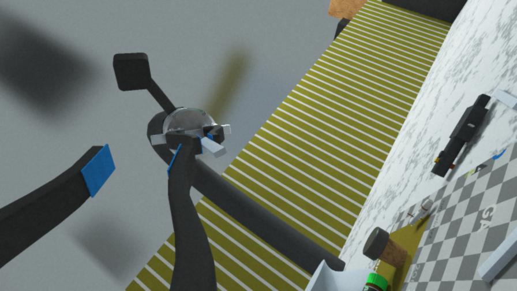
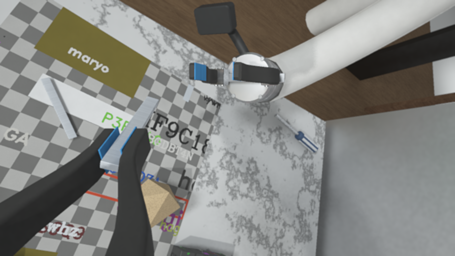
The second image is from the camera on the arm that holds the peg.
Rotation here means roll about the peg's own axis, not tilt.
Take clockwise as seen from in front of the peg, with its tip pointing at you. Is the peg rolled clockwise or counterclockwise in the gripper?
Counterclockwise
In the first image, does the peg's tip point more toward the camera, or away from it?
Toward
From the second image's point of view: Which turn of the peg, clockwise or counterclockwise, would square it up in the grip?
Counterclockwise
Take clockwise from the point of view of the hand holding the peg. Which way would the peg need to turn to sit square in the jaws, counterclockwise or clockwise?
Counterclockwise
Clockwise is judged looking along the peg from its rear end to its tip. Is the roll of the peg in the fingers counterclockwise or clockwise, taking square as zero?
Clockwise
